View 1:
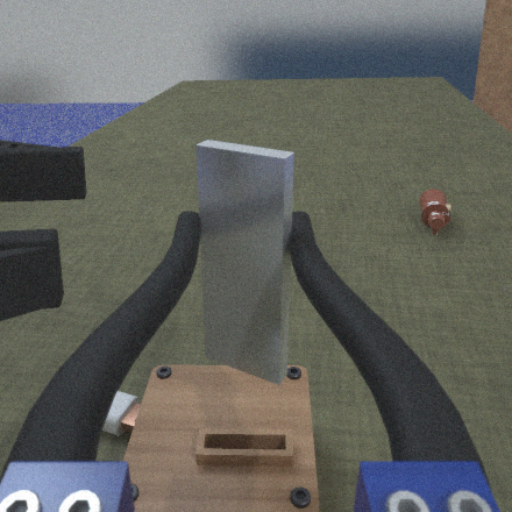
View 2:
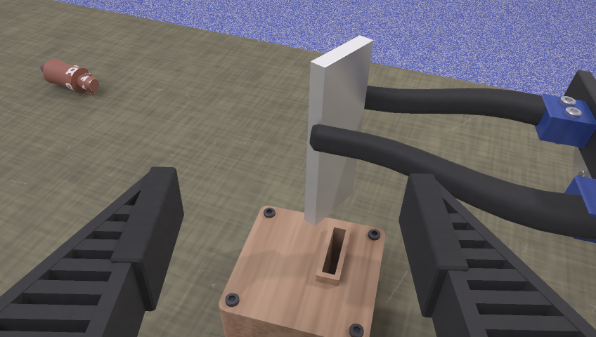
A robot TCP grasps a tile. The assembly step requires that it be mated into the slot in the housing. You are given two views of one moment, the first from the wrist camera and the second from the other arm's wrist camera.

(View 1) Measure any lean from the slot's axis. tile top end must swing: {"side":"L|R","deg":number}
{"side":"L","deg":1.9}
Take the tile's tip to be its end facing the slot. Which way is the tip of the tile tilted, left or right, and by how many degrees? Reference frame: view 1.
Left, 1.9 degrees
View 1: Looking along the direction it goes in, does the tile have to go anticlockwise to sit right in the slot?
Yes
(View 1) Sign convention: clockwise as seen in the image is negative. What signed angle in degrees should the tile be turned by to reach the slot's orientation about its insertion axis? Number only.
25.8
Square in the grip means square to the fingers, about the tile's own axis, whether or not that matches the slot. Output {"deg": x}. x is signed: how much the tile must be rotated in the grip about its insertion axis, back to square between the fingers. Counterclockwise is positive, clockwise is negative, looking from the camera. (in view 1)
{"deg": 28.9}
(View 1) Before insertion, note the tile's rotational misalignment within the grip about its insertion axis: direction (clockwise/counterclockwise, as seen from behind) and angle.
Clockwise, 28.9°
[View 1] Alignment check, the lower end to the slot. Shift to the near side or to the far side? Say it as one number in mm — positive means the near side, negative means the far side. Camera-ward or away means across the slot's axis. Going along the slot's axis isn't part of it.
4.2
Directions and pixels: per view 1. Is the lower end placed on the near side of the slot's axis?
No
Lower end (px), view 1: (245, 366)
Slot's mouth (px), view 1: (244, 441)
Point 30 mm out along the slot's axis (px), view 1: (241, 368)
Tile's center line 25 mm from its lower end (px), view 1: (244, 299)
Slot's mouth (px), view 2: (334, 249)
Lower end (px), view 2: (329, 206)
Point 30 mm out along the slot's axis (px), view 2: (338, 205)
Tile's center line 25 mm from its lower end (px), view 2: (333, 161)
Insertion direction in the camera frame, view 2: [-0.01, 0.74, 0.67]
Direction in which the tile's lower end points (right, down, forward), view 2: [-0.02, 0.76, 0.65]
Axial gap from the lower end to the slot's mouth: 27.4 mm
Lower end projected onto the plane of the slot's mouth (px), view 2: (325, 246)
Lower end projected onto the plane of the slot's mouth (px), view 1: (248, 431)
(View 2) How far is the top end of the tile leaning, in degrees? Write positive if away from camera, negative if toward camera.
+1.9°
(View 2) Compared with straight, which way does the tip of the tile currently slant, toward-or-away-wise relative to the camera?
Toward the camera
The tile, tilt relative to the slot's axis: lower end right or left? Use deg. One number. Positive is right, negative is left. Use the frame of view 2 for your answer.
-0.3
